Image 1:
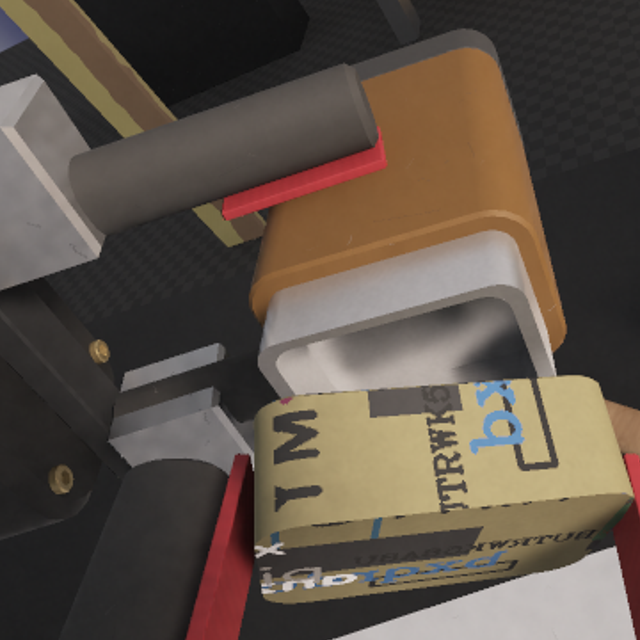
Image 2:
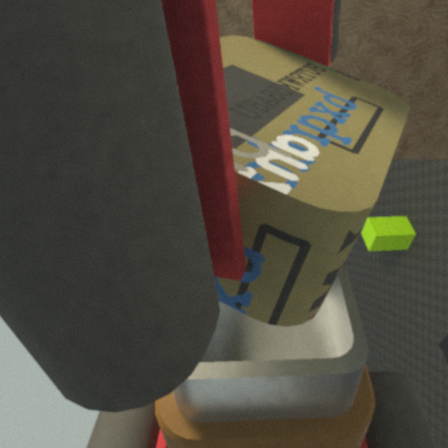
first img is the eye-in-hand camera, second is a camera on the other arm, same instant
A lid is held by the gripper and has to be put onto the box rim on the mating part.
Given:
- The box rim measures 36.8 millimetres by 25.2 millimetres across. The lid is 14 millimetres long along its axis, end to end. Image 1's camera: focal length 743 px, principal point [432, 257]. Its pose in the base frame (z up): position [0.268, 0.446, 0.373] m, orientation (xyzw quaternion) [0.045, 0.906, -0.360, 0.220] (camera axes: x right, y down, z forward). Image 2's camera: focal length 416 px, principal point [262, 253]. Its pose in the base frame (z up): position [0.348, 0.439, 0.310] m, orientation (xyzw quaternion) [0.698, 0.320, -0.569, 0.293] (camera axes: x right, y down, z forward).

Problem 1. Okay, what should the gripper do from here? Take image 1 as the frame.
Tilt the lid's back end 6.8° left and 13.2° to the near side, pivoting on its leading end. Turn it 25.3° counterclockwise, as seen from its back end. Shift the lid 1.3 mm left and 1.9 mm to the far side. Then slide it straight on.

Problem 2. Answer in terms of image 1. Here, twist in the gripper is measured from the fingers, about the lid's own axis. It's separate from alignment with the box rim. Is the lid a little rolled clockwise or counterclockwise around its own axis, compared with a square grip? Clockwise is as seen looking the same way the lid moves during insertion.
clockwise

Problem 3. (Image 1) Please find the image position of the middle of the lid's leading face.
[424, 438]

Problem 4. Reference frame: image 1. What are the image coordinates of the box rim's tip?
[412, 378]

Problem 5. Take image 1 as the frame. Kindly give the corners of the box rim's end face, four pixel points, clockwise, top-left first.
[246, 352], [519, 277], [564, 402], [326, 459]

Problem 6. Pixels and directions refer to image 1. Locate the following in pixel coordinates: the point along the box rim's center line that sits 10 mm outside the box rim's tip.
[413, 439]

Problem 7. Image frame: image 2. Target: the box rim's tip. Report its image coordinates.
[261, 265]

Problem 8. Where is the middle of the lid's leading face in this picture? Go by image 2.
[251, 195]

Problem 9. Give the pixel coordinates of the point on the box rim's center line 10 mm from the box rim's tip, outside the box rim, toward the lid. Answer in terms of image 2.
[262, 211]

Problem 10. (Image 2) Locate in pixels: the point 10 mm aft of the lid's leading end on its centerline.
[271, 125]

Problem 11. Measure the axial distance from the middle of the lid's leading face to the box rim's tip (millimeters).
11.4 mm

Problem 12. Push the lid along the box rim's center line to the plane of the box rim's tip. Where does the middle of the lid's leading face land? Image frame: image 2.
[252, 257]

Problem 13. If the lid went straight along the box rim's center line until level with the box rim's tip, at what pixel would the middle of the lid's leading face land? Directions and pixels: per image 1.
[422, 369]

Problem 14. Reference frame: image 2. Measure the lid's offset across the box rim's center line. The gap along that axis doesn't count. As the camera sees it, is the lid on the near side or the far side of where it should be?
the far side

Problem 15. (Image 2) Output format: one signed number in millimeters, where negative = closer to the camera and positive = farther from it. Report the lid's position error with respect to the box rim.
1.8
